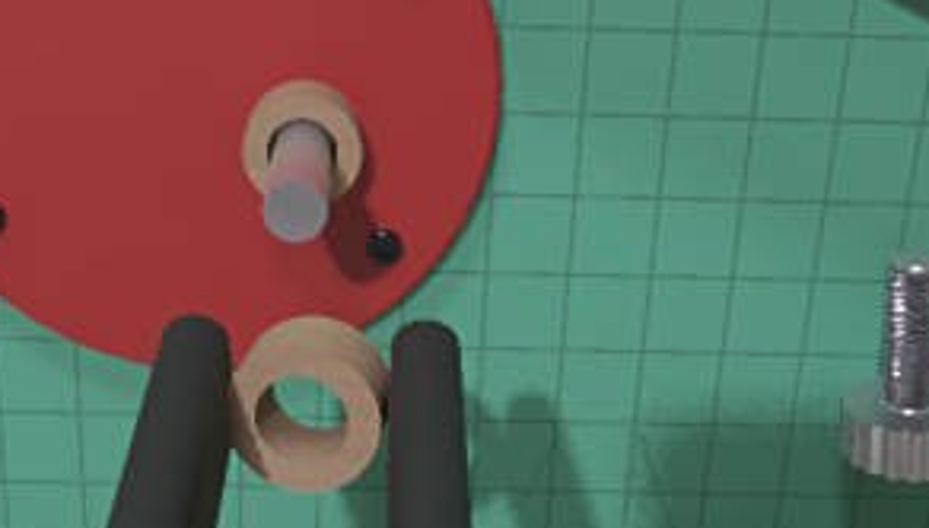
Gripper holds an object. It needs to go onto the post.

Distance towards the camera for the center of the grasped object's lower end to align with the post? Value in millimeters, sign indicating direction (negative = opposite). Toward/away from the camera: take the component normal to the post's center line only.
+9

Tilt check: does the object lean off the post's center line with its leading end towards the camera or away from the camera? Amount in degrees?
1° away

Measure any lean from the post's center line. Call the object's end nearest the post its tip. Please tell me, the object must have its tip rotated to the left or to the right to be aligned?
To the left.
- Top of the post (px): [295, 211]
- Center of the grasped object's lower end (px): [318, 386]
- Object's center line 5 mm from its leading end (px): [307, 407]
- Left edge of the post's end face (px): [262, 208]
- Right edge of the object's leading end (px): [393, 398]
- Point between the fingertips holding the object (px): [311, 384]
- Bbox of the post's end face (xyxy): [262, 180, 327, 241]
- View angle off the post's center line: 19°
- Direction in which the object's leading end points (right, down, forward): [0.16, -0.35, 0.92]
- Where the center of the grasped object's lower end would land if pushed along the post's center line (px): [323, 287]
